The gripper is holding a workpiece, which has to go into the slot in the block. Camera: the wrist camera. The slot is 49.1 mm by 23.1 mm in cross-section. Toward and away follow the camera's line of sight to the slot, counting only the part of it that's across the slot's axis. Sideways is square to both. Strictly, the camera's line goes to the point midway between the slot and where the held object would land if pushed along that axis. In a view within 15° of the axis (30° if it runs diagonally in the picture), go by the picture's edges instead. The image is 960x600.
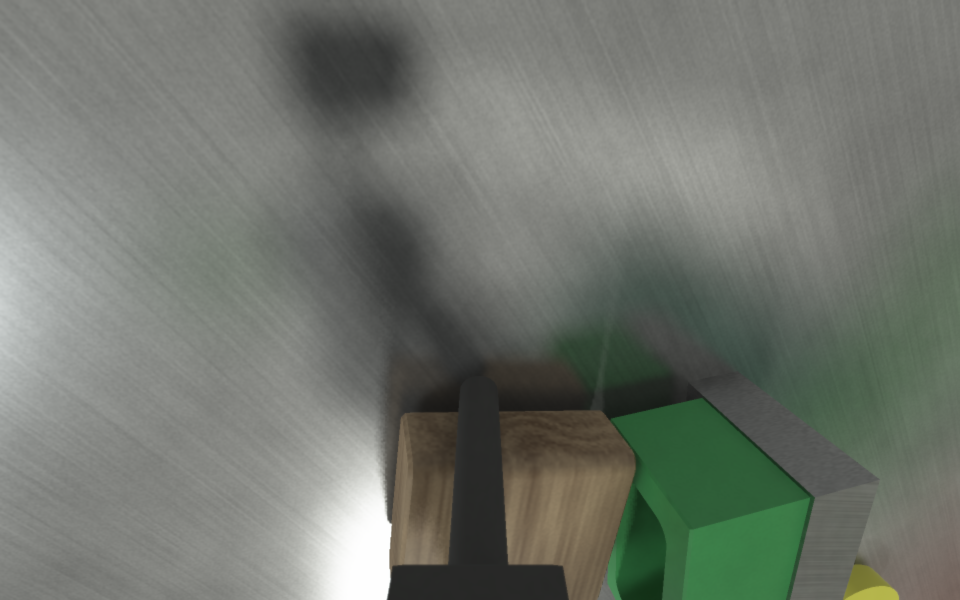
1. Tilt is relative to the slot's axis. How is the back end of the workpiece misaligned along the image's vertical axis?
Tilted up

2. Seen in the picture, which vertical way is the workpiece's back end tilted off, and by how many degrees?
Up, 8°

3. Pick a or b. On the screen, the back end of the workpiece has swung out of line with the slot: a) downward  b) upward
b

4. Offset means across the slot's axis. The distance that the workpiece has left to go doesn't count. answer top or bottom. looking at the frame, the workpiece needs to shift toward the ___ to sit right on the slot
bottom

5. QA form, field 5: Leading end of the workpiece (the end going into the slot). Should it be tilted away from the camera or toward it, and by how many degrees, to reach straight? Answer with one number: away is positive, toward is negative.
-11°

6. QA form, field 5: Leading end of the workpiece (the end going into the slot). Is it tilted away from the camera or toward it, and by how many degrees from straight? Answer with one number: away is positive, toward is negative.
11°
